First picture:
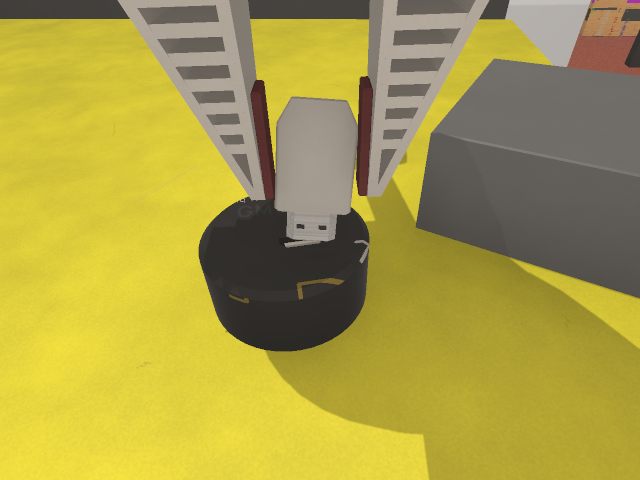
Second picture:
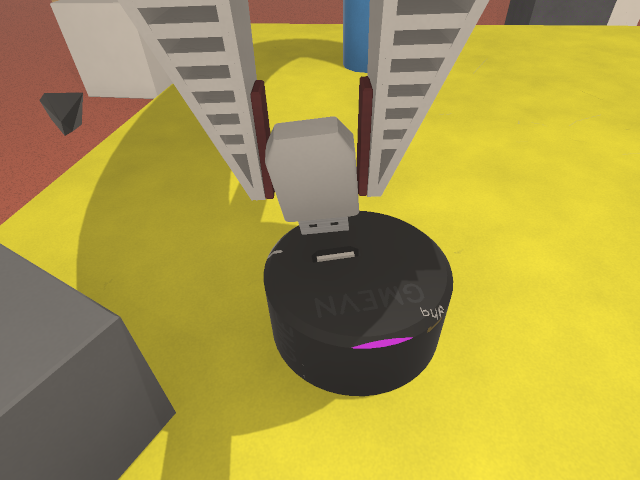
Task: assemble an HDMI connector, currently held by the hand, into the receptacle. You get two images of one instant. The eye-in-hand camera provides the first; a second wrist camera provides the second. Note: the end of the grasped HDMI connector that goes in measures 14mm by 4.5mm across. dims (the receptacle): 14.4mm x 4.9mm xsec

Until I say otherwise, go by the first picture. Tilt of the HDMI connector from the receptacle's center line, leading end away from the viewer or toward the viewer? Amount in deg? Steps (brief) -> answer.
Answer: If it were straight, the HDMI connector would be seen about 50° from end-on
It's seen about 66° from end-on
Its rear end leans 66 - 50 = 16° away from the viewer, so its leading end points toward the viewer
Final answer: toward, 16 degrees
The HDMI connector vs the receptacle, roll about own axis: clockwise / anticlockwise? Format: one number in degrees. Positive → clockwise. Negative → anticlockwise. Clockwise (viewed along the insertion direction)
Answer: 9
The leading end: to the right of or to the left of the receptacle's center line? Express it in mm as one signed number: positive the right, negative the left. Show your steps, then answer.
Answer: Leading end at (310, 237), receptacle at (302, 240)
Gap along the axis ≈ 5.8 mm
Pushed straight in, it lands at (311, 252)
Its miss has a component of 8.2 px to the right
Scale that way ≈ 3.28 px/mm
Offset = 8.2 / 3.28 = 2.5 mm
Final answer: 2.5
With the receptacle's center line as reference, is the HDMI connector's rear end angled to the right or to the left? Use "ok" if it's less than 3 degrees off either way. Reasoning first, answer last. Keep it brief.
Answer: Leading end at (310, 237)
30 mm back along its center line: (317, 131)
If it were straight, that would be at (304, 142)
The difference has a component of 14.0 px to the right
At about 4.01 px/mm, that's 14.0 / 4.01 = 3.5 mm
Its rear end leans asin(3.5 / 30) = 7° that way, so its leading end points to the left
Final answer: right
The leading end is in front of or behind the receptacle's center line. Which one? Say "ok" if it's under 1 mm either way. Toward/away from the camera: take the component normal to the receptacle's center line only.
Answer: in front
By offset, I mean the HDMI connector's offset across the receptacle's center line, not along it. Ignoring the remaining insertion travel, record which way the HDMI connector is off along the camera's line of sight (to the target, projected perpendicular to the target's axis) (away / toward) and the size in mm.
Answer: Toward, 5.9 mm
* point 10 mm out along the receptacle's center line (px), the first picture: (300, 214)
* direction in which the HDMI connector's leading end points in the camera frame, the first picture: [-0.07, 0.91, 0.42]
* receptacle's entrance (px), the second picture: (335, 253)
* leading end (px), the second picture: (325, 226)
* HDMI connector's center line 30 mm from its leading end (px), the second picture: (310, 154)
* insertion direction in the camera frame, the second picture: [0.03, 0.75, 0.66]
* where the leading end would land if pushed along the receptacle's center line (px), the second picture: (325, 241)
